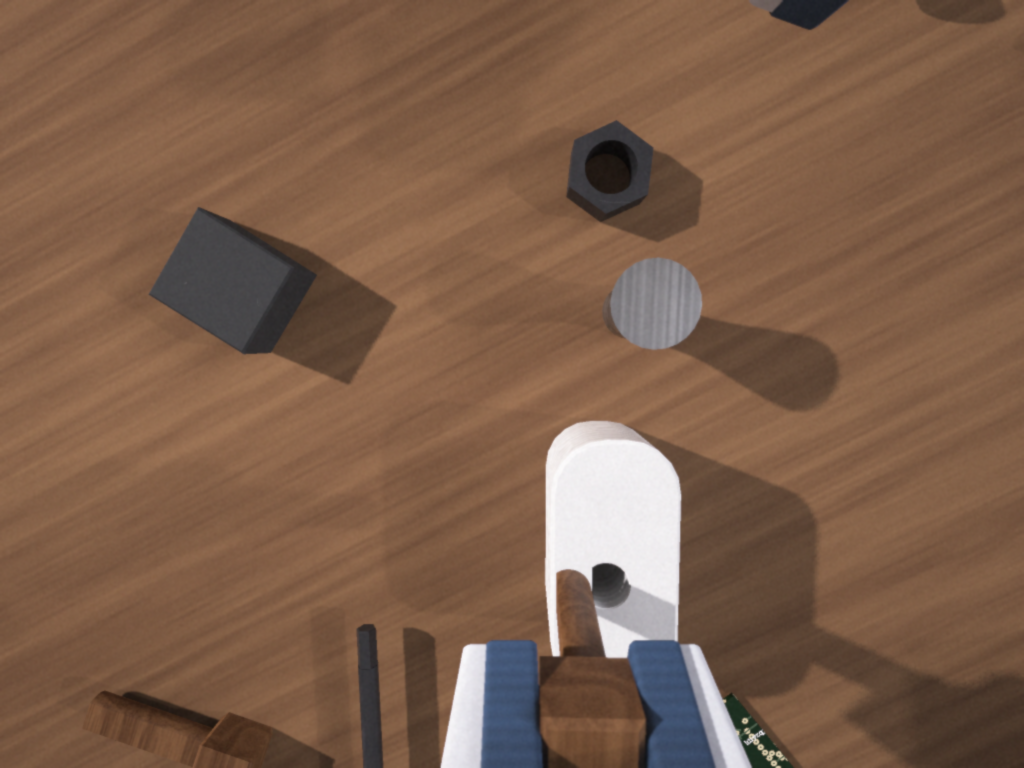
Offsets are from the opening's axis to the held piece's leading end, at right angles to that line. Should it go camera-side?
No.
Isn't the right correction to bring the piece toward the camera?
No
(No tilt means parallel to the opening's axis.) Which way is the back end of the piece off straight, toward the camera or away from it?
Away from the camera, by 2°.
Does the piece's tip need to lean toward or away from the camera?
It needs to lean away from the camera.
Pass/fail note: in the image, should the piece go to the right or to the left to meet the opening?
To the right
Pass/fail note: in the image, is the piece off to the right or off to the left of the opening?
Off to the left
